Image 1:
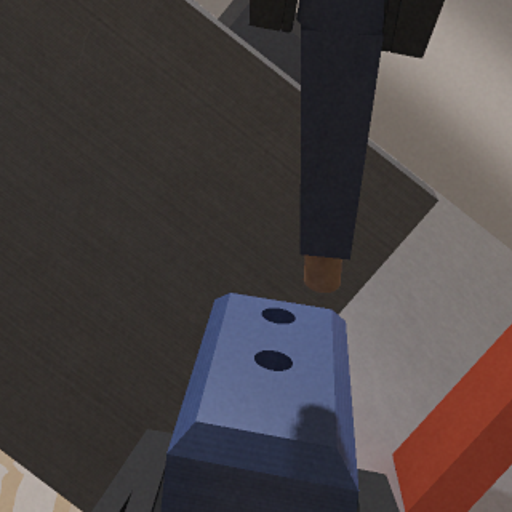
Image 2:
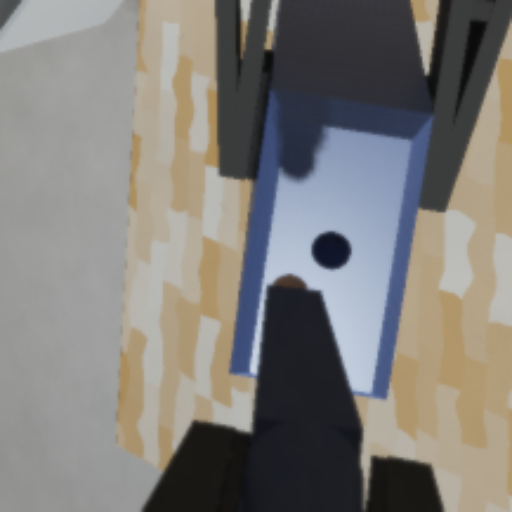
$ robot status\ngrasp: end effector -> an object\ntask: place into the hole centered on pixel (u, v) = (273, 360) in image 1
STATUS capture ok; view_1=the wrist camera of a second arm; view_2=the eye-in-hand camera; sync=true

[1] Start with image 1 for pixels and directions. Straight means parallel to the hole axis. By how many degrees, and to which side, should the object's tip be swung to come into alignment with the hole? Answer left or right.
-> 2.0 degrees, left
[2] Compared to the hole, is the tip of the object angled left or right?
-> Right.
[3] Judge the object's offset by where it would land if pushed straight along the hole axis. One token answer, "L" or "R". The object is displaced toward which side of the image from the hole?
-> R
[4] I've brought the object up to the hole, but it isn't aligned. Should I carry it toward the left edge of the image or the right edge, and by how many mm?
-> The left edge, 4.9 mm
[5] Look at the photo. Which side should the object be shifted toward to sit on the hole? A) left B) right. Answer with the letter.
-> A
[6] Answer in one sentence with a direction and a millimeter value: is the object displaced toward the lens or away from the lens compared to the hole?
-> It is displaced 0.9 mm toward the lens.
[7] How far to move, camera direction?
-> 0.9 mm away from the camera.
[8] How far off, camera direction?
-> 0.9 mm too close to the camera.
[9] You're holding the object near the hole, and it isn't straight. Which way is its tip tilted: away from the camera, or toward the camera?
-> away
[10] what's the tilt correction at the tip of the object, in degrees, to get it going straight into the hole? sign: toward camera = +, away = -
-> +10.4°
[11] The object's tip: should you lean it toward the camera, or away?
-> toward
